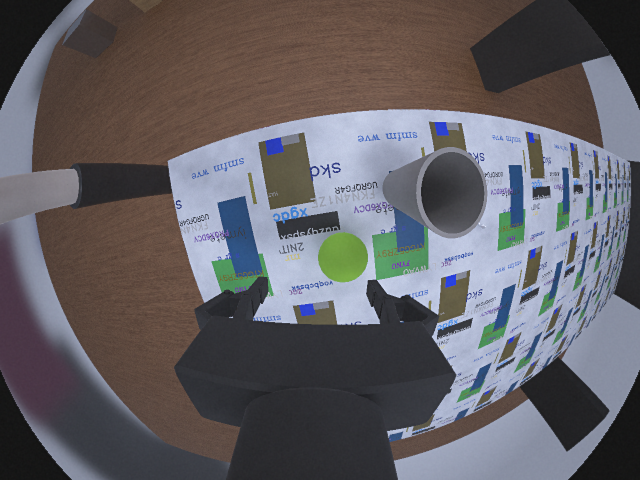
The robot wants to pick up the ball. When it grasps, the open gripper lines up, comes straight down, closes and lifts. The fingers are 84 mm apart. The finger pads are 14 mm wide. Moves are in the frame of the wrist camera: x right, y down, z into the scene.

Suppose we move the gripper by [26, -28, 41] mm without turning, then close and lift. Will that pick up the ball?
Yes

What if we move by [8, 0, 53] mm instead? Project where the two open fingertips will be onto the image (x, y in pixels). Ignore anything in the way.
[286, 274] and [363, 276]

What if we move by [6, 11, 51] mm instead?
[284, 284] and [362, 286]

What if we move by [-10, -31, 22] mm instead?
[262, 246] and [352, 249]

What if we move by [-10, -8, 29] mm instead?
[264, 270] and [350, 272]

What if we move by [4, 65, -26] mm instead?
[270, 366] and [373, 368]

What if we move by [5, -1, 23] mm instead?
[278, 278] and [366, 280]

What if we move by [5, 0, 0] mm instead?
[273, 284] and [372, 286]

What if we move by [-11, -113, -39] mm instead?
[244, 136] and [361, 136]
